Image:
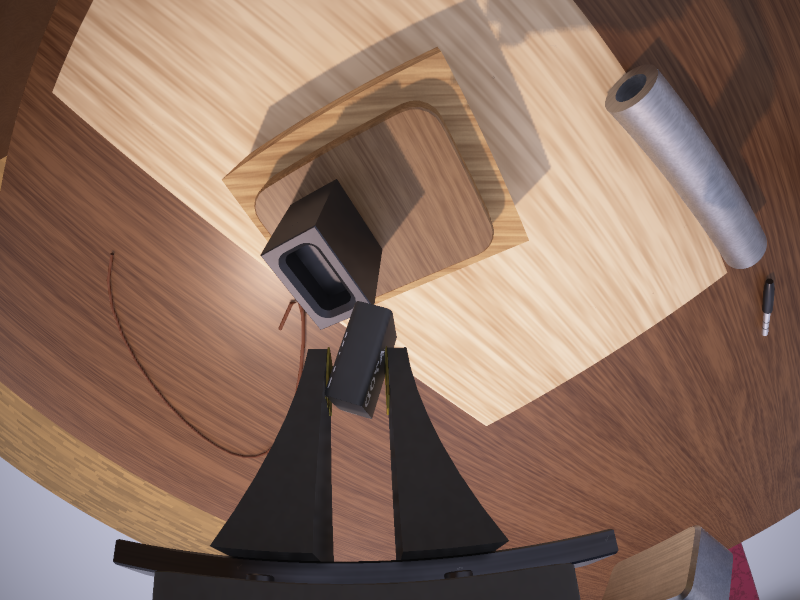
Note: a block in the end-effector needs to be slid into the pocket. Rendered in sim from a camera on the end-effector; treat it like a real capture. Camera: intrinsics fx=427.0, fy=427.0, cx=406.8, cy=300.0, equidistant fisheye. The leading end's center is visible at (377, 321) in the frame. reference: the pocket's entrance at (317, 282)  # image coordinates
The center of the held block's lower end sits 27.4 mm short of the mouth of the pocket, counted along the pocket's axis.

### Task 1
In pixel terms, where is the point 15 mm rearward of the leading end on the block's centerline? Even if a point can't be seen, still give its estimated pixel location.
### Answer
(361, 371)
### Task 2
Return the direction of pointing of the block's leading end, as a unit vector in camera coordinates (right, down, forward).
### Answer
[0.27, -0.89, 0.38]
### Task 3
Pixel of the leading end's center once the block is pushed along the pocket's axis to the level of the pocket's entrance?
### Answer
(384, 267)
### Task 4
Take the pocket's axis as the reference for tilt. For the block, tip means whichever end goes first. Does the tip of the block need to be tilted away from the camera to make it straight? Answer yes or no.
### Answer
yes
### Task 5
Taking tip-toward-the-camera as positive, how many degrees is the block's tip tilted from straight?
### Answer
32 degrees
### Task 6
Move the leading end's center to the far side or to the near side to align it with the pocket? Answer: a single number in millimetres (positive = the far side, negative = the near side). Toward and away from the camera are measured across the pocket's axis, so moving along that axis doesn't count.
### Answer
12
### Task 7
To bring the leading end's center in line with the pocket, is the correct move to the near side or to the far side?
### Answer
Far side
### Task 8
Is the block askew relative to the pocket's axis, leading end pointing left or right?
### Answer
Right
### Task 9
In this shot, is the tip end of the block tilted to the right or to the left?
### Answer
It's tilted to the right.
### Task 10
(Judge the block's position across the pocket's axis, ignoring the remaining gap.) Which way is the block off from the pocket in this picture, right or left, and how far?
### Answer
Right, 21 mm
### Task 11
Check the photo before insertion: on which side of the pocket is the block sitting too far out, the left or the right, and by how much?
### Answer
The right, 21 mm
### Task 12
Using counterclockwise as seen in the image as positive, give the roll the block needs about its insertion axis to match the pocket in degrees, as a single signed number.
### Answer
31
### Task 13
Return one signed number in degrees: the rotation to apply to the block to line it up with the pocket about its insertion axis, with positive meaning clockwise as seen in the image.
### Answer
-31
